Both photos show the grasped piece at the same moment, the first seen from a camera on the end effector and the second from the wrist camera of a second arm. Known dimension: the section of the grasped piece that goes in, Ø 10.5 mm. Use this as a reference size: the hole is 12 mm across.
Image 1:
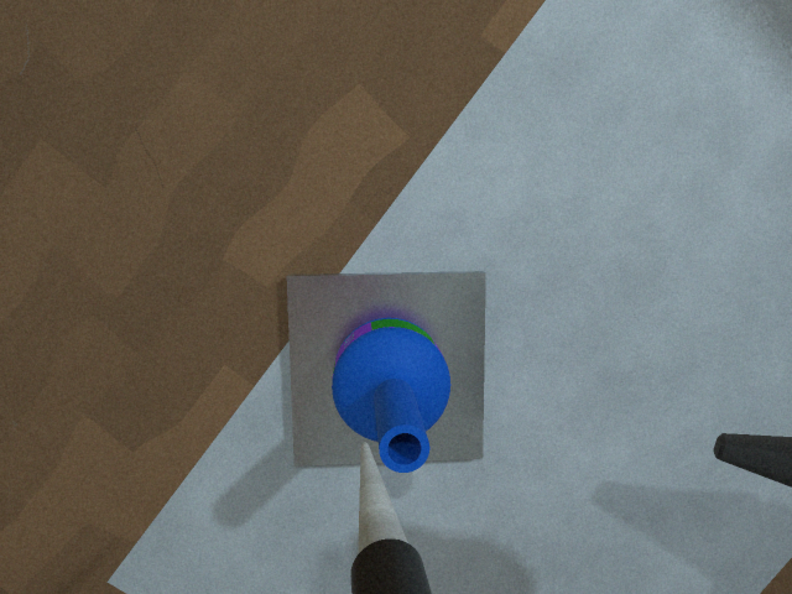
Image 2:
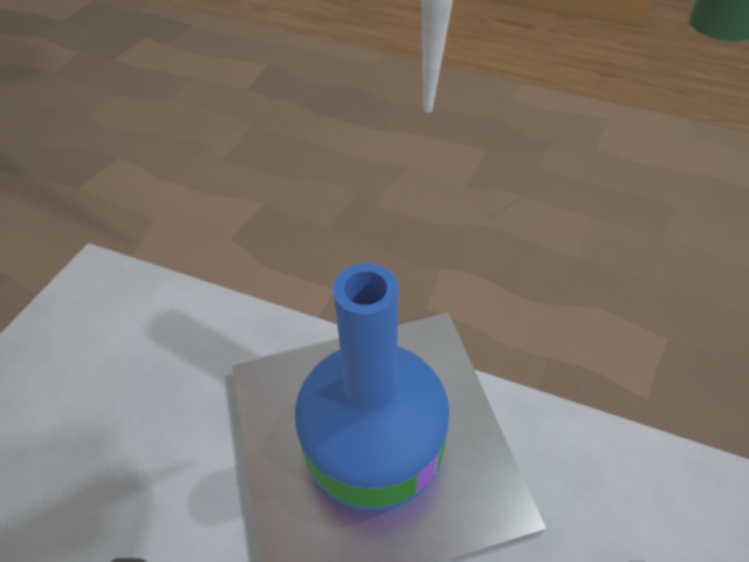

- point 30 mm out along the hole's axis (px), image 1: x=413, y=490
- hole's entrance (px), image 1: x=404, y=449

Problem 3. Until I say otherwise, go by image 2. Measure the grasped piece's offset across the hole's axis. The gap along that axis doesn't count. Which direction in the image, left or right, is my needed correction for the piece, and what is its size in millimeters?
Left, 15.6 mm

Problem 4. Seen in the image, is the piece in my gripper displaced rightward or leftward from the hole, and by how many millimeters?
Rightward, 15.6 mm

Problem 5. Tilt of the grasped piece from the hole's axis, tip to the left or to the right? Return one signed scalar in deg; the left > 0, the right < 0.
1
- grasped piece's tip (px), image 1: x=364, y=446
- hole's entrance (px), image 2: x=365, y=287
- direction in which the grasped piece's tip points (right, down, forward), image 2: [0.00, 0.59, 0.80]
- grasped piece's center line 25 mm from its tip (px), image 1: x=372, y=491
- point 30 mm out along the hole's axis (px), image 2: x=361, y=208
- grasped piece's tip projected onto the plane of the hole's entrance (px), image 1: x=362, y=393
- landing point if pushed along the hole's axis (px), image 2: x=420, y=235
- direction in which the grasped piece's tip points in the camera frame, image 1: [-0.13, -0.15, 0.98]

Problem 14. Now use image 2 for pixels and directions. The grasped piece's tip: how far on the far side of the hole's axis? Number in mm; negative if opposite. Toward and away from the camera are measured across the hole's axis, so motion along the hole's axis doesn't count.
20.0

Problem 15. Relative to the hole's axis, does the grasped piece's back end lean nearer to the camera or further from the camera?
nearer
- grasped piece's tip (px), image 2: x=427, y=109
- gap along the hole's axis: 43.5 mm

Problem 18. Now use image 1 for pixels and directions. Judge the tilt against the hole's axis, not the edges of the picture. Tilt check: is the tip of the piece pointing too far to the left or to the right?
left

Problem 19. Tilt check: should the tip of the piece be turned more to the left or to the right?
right
